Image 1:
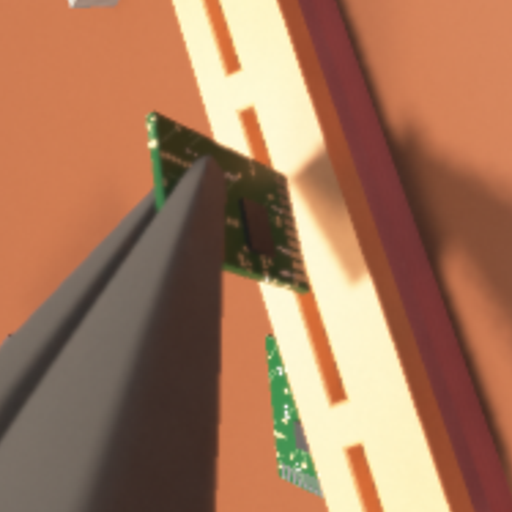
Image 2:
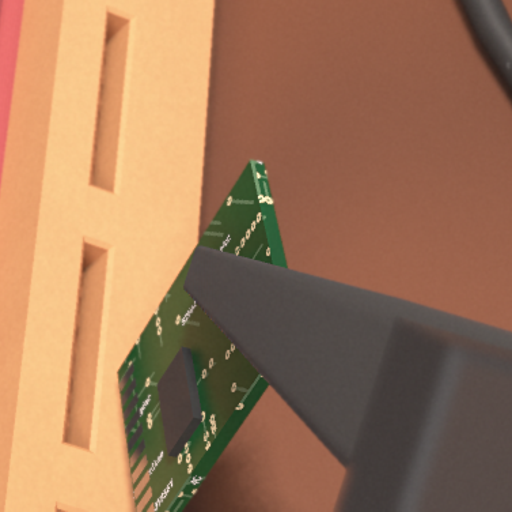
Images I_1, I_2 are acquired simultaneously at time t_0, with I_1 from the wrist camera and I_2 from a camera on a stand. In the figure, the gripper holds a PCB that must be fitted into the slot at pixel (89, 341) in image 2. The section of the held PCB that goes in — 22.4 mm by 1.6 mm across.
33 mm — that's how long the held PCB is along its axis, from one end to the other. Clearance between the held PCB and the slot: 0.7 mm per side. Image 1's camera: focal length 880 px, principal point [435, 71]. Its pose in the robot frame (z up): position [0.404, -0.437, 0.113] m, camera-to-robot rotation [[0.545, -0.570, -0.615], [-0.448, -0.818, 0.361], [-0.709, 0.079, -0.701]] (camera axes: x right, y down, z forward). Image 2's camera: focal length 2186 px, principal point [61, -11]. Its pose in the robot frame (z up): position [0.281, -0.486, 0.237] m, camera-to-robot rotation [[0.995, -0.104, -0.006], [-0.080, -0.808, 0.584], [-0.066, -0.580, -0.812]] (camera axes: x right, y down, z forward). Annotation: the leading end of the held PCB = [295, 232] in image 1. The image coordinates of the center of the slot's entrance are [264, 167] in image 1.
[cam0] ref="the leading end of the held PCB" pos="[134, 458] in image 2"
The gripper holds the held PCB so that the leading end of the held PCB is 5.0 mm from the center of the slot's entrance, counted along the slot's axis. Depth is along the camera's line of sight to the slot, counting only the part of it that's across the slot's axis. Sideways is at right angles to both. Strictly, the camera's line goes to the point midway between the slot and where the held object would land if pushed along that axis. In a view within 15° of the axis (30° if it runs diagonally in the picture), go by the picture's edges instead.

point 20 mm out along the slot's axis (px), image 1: [207, 161]
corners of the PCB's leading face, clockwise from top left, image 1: [279, 178], [286, 174], [311, 291], [304, 295]
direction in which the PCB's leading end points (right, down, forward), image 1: [0.46, 0.38, 0.80]
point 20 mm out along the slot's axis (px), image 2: [184, 271]
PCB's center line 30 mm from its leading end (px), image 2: [261, 266]
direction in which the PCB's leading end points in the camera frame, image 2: [-0.38, 0.73, 0.57]
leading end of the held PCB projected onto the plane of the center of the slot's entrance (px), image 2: [111, 473]
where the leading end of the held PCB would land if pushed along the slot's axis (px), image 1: [307, 232]
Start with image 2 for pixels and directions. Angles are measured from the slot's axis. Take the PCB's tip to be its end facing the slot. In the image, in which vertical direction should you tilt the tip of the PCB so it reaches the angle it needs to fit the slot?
Up
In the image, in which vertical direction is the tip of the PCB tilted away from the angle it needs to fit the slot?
Down
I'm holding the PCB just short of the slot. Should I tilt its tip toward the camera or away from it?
Away from the camera.
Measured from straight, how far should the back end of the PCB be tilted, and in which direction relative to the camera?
9°, toward the camera
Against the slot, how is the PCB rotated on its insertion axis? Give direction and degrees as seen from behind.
Anticlockwise 3°
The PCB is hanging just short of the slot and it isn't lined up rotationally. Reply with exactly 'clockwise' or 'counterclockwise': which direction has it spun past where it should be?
counterclockwise
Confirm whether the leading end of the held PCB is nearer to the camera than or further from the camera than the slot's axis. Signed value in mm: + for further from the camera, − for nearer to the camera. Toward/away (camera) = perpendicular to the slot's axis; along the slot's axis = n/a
-7.1
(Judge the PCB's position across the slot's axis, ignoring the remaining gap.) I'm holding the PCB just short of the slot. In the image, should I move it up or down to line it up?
up
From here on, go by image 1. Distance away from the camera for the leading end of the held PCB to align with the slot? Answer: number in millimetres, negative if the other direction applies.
9.2
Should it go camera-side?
No.
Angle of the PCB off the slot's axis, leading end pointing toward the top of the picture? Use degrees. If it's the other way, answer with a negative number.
-14
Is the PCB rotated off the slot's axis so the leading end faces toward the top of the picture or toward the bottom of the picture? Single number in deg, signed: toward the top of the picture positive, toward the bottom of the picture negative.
-14
